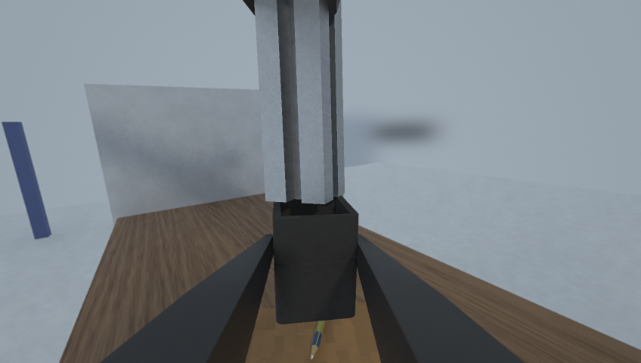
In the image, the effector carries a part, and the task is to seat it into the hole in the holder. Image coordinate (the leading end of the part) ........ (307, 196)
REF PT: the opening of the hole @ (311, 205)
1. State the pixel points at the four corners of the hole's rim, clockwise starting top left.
(280, 198), (336, 196), (350, 213), (280, 216)

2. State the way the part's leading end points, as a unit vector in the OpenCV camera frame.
[0.03, 0.99, 0.13]

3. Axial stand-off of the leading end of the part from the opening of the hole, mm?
4.4 mm

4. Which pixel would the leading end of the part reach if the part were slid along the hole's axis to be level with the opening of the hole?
(307, 205)

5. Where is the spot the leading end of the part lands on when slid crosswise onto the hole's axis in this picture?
(311, 196)

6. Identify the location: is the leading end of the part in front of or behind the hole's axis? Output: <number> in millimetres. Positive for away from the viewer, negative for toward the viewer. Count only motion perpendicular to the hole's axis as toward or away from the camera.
-0.4

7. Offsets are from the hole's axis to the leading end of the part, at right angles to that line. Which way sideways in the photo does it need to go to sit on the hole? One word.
right

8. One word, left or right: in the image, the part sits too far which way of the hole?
left

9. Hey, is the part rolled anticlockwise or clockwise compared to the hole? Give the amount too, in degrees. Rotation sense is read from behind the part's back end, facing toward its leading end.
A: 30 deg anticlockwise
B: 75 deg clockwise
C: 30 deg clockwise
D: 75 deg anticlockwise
C

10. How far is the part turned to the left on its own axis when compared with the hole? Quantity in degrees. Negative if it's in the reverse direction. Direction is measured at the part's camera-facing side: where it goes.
30

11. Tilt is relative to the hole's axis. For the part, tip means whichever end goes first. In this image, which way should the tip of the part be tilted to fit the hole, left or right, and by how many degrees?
Left, 2 degrees

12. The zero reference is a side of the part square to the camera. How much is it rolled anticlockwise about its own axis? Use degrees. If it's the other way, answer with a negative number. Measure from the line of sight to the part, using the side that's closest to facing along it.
-25

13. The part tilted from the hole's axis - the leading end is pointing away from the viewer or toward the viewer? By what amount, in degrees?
5 deg toward

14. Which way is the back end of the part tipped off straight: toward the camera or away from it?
The back end is tipped away from the camera.

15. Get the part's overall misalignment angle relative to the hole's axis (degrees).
5
